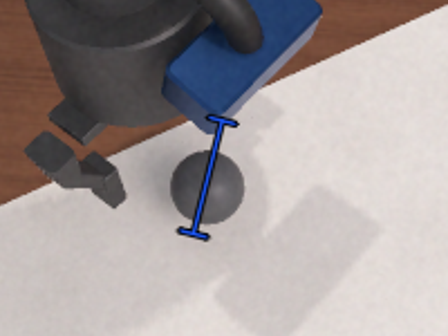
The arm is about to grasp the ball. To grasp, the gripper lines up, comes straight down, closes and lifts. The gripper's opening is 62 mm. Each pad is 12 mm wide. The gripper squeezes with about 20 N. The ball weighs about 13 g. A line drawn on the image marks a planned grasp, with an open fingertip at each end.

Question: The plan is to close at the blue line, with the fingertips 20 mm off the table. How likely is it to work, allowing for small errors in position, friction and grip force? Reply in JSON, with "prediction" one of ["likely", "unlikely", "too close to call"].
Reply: {"prediction": "likely"}
